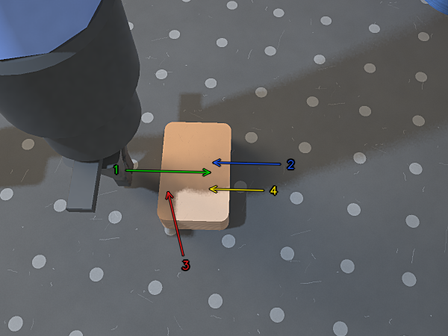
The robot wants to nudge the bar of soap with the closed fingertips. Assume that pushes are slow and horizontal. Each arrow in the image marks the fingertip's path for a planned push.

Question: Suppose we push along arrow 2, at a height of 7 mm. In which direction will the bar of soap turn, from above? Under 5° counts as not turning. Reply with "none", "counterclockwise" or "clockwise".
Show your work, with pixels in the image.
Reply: The push goes from (280, 164) to (213, 162).
In the image, it goes mostly left.
The center of mass is at (196, 175).
The push's line passes above the center of mass.
Pushing left, above the center of mass, turns it counterclockwise.
Answer: counterclockwise
